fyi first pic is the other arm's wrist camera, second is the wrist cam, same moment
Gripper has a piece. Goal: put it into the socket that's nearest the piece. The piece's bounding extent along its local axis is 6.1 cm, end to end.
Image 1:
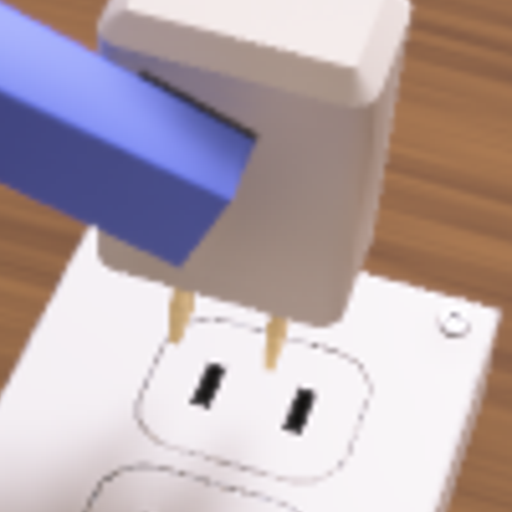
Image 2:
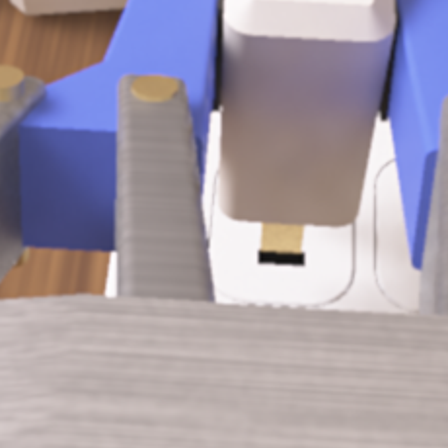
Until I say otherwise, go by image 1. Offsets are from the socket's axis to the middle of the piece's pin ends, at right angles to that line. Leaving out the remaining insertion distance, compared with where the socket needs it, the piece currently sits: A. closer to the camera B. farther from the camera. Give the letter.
B
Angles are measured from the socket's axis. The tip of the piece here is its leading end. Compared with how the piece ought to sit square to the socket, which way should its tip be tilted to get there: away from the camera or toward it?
Toward it
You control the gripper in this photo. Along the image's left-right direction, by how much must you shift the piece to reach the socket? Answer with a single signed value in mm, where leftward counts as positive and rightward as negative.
-3.8 mm
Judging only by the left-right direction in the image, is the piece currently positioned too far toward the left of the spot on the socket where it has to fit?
Yes
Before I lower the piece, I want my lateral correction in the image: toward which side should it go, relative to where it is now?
The right.
